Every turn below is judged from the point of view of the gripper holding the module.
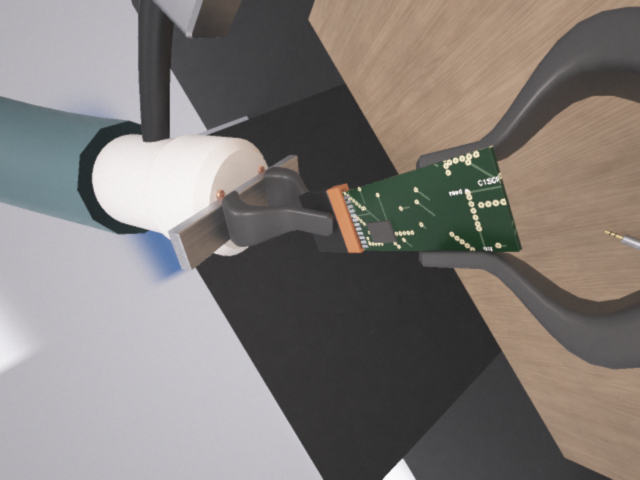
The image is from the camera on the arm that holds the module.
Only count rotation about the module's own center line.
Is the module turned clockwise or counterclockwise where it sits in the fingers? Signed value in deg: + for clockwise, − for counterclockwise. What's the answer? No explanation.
-23
